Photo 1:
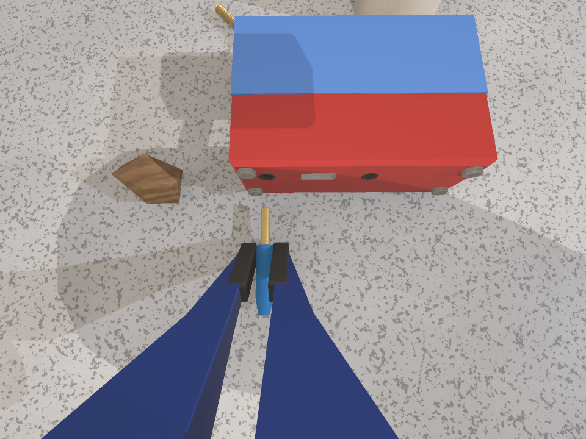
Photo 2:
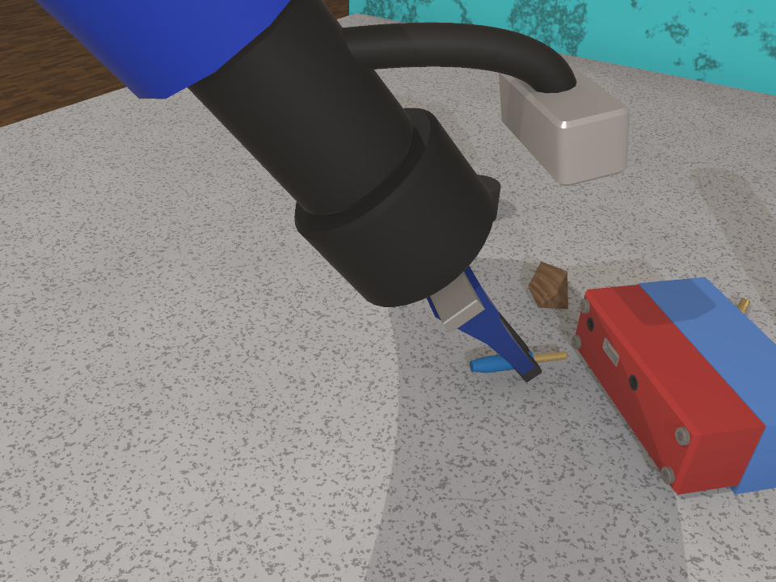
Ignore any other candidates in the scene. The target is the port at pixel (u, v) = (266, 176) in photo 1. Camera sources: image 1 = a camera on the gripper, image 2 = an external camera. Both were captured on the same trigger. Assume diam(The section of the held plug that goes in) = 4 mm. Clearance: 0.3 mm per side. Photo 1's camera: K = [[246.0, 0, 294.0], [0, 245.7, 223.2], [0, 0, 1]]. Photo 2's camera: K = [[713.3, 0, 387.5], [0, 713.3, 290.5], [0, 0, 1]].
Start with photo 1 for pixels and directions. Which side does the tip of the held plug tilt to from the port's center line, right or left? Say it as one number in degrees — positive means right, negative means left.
0
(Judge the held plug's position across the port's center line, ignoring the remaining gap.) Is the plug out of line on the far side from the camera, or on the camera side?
On the far side from the camera, 20 mm.
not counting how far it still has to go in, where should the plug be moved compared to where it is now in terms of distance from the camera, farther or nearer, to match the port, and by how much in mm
nearer, 20 mm
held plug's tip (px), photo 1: (265,207)
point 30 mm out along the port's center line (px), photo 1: (265,252)
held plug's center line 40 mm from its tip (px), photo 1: (264,295)
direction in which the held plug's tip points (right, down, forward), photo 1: [-0.01, -0.98, 0.20]
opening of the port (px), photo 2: (590,324)
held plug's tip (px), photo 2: (566,355)
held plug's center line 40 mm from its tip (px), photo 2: (487,364)
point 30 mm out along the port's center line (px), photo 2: (529,330)
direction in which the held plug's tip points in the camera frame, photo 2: [0.98, -0.09, 0.20]
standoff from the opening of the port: 0.7 cm
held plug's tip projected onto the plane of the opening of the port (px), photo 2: (580,353)
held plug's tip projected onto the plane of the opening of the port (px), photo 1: (266,192)
